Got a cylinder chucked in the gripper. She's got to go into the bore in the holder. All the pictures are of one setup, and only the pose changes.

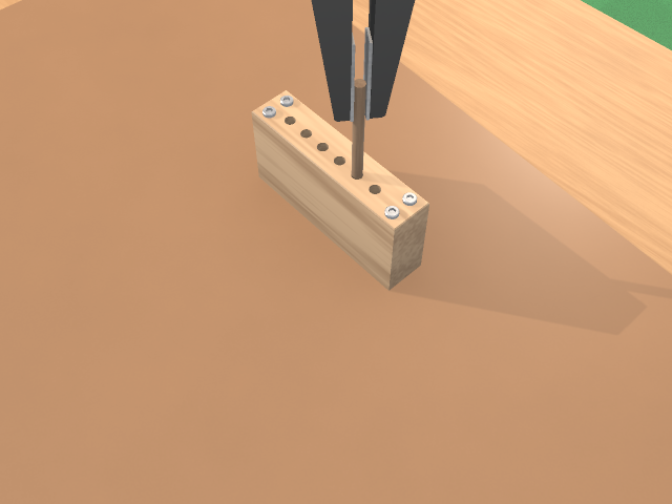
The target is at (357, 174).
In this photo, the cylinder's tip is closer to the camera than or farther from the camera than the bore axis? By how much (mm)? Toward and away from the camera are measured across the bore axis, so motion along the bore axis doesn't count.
0 mm
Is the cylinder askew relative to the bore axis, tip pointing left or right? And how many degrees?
0 degrees
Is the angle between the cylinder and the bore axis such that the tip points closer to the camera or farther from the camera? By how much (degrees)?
0 degrees

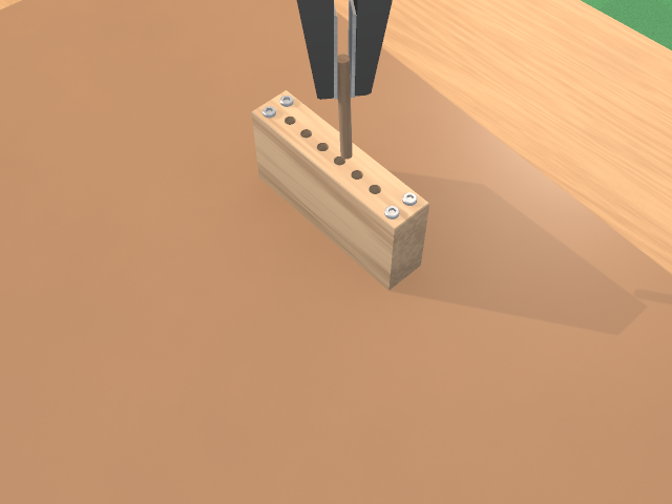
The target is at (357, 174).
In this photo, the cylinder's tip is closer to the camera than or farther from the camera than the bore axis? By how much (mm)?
closer, 2 mm
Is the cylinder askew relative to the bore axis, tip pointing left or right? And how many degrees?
right, 2 degrees
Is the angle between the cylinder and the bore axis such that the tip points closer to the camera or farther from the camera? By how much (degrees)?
0 degrees

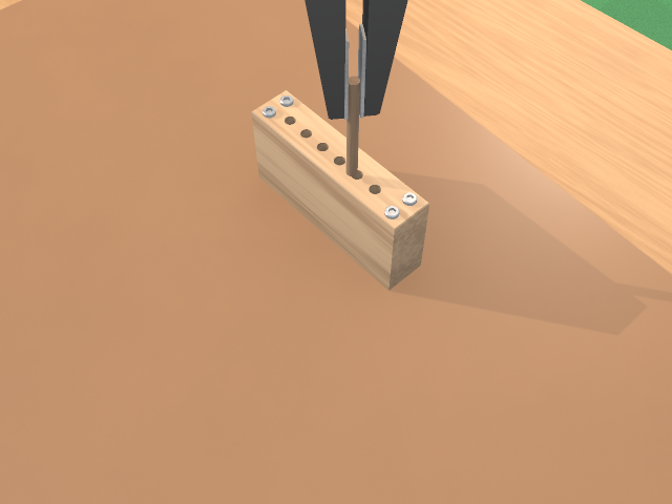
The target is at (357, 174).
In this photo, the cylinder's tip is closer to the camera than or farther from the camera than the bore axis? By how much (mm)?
closer, 1 mm
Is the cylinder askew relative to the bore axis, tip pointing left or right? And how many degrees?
0 degrees
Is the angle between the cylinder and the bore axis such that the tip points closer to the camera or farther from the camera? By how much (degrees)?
0 degrees

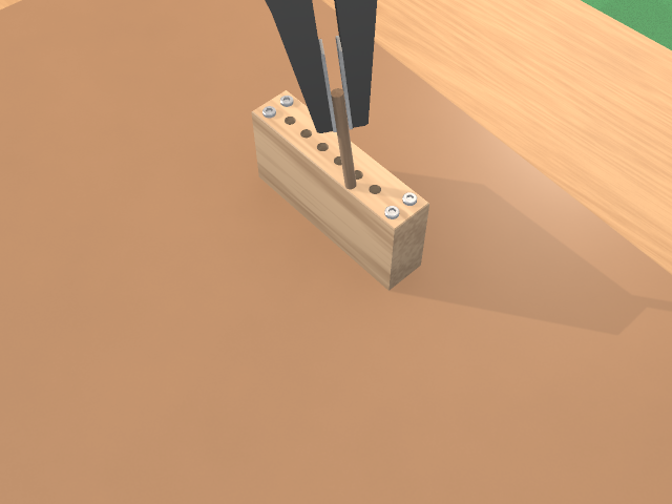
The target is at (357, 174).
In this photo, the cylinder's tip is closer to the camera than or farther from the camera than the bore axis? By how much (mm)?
closer, 5 mm
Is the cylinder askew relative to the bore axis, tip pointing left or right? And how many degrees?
right, 6 degrees
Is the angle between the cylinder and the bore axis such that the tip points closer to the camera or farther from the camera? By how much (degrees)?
closer, 2 degrees

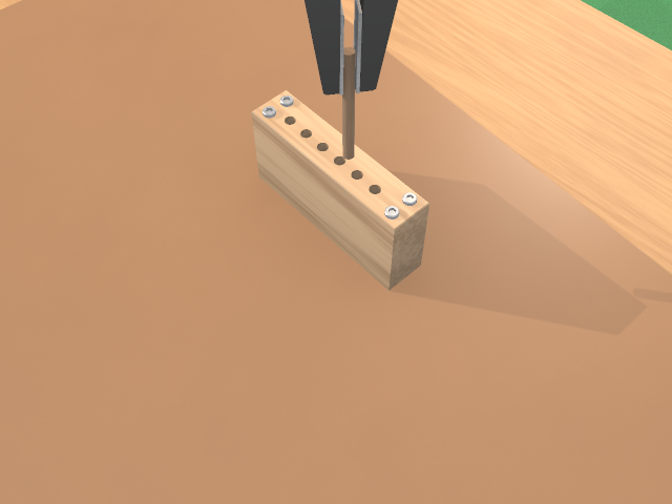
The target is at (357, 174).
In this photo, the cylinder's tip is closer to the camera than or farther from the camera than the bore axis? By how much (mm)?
closer, 1 mm
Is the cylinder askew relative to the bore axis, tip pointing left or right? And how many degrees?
right, 1 degree
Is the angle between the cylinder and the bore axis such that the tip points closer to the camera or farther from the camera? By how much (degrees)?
closer, 5 degrees

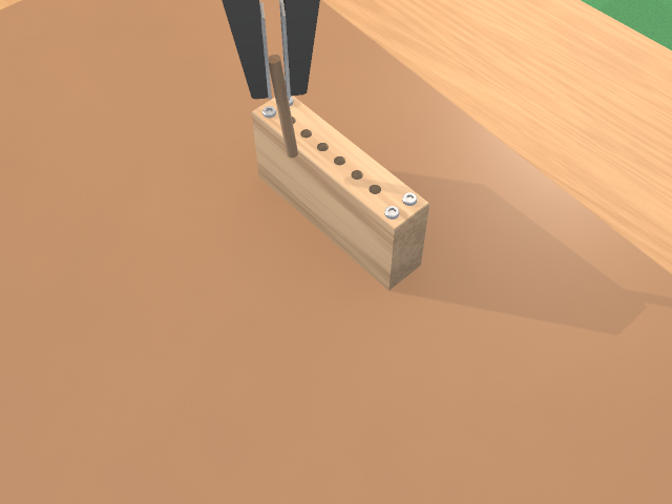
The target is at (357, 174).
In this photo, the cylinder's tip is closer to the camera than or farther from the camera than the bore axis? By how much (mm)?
farther, 2 mm
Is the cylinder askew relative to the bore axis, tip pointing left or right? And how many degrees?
right, 5 degrees
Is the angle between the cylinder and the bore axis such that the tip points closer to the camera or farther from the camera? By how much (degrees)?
0 degrees

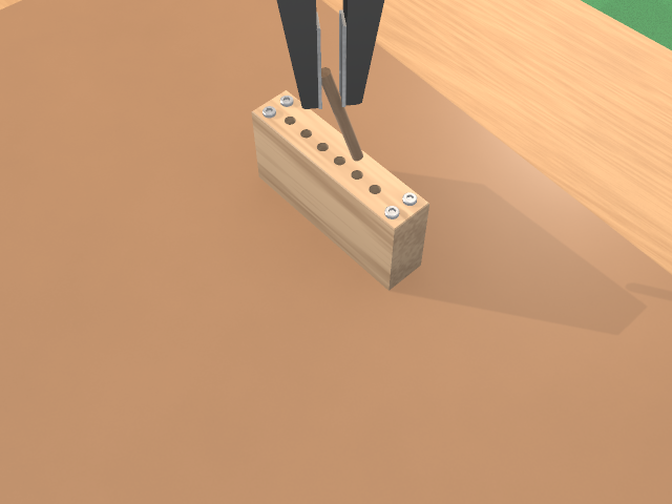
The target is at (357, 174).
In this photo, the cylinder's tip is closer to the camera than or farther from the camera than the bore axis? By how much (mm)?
0 mm
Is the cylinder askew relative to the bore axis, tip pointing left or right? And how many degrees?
right, 15 degrees
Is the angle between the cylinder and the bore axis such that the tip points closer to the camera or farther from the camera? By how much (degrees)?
farther, 5 degrees

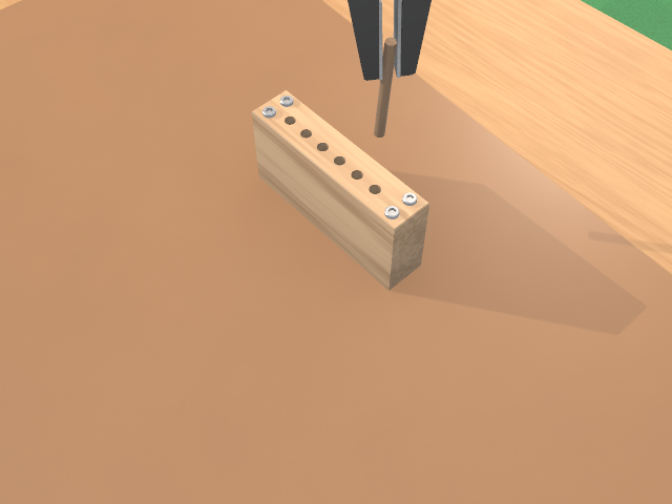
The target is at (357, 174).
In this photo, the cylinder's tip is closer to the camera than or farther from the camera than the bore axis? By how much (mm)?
farther, 19 mm
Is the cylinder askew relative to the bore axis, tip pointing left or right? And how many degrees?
left, 3 degrees
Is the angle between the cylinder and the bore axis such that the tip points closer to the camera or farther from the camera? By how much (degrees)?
0 degrees
